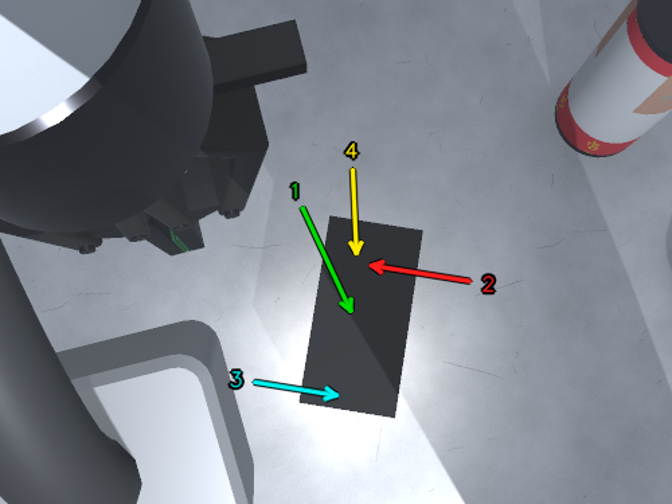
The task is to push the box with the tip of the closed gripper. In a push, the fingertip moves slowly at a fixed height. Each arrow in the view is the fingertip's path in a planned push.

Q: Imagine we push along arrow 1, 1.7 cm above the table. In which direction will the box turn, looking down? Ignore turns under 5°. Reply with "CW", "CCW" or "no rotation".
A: CW
